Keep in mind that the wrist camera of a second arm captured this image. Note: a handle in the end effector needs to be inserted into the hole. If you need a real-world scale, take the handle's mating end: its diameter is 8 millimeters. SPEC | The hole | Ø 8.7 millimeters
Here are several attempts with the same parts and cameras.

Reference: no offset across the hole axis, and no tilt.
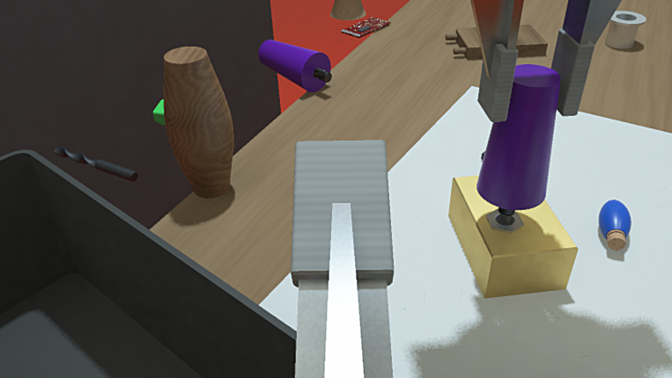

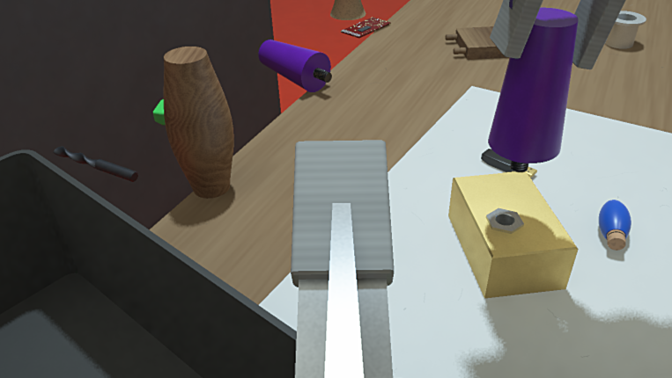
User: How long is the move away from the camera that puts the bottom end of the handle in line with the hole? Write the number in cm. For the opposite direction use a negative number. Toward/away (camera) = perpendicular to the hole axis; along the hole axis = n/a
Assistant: -0.47
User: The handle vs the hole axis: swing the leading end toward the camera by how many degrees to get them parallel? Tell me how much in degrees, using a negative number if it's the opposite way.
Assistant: 0.0
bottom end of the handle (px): (518, 168)
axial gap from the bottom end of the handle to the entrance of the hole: 2.68 cm

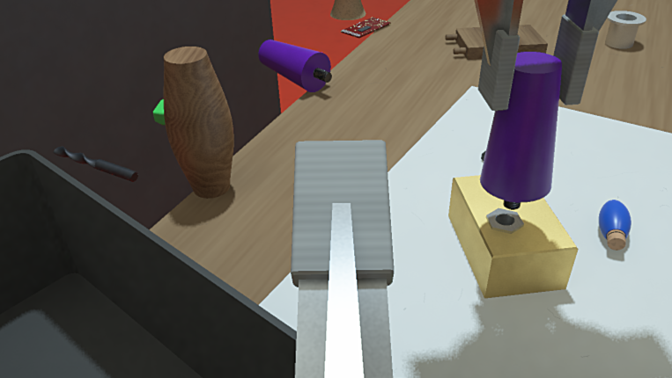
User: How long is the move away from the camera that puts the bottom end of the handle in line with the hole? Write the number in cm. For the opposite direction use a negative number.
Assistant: 0.31
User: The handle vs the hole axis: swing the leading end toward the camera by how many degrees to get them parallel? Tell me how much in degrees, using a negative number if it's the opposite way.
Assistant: -0.5
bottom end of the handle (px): (511, 205)
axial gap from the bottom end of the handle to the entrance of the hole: 1.14 cm

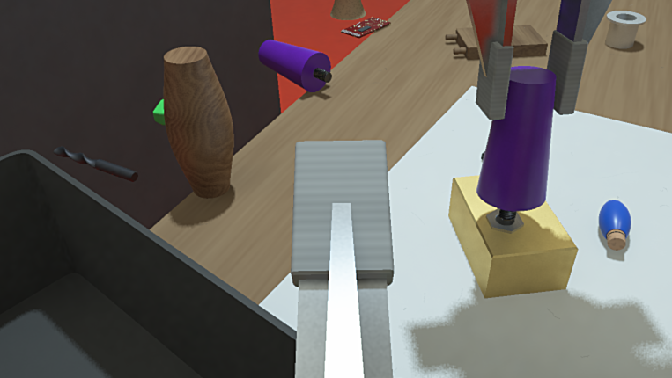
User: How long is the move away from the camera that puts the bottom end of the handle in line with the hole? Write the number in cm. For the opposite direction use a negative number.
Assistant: 0.15
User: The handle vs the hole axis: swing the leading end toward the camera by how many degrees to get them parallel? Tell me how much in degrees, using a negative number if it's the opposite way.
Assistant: -4.8
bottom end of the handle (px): (507, 216)
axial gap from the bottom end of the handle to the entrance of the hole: 0.32 cm

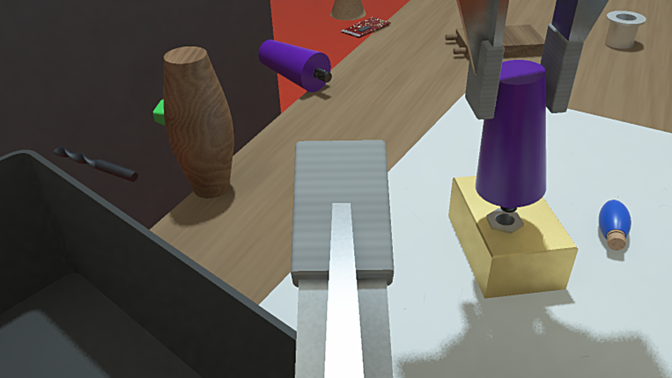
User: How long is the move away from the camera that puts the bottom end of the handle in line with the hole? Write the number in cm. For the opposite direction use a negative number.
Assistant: 0.14
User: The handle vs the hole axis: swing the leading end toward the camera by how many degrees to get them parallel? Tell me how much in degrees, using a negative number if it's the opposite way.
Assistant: 3.1
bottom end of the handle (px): (508, 207)
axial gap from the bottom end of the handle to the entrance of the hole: 0.82 cm

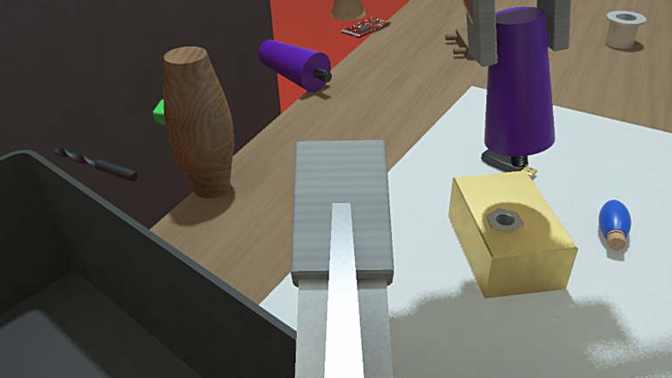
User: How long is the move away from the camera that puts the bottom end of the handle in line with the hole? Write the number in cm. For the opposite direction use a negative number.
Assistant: -1.23
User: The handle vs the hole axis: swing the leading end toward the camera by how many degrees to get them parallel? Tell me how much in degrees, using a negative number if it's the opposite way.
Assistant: -0.8
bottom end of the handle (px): (519, 163)
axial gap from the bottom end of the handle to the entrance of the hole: 2.45 cm

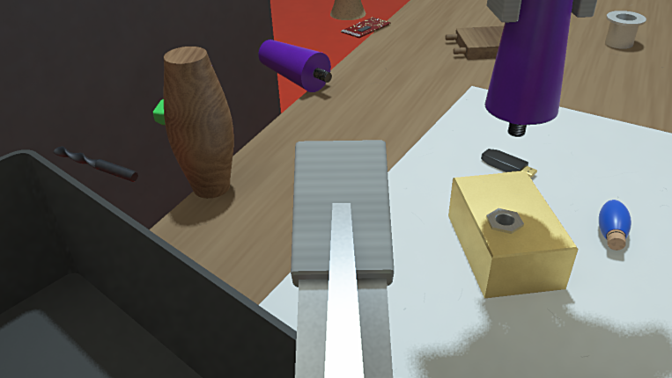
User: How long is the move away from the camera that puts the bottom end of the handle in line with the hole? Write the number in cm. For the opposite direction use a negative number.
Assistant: -1.01
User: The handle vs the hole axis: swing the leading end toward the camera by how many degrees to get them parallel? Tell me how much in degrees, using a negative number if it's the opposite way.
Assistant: 0.0
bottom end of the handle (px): (516, 133)
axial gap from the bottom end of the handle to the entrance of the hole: 4.17 cm

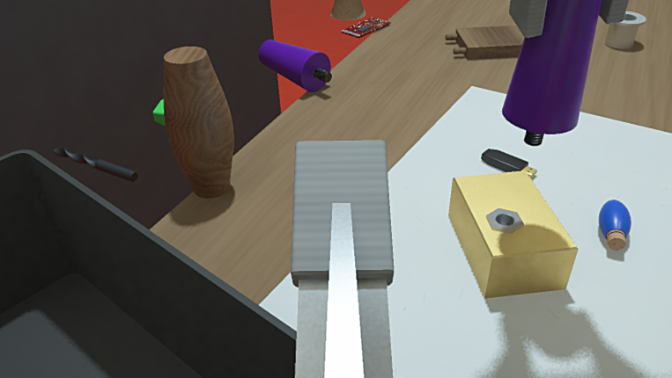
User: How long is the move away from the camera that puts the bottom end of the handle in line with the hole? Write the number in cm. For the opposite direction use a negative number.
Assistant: -0.35
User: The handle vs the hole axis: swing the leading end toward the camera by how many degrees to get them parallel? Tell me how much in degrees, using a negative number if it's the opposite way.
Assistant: -0.8
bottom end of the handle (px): (532, 142)
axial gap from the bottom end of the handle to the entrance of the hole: 4.22 cm
